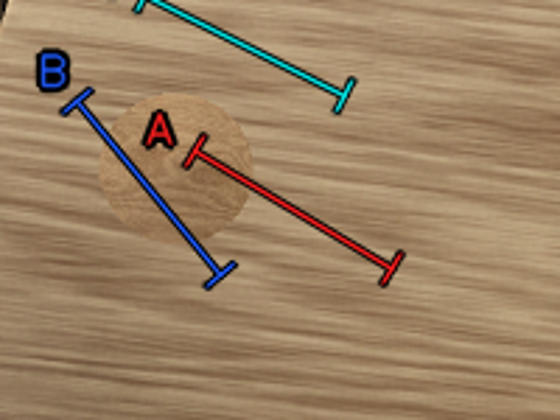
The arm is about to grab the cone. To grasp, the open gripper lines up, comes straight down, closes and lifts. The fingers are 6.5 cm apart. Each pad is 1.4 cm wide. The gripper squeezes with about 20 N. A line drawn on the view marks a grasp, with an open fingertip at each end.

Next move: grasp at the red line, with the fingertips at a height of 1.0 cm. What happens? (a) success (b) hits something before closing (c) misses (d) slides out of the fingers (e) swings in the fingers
b
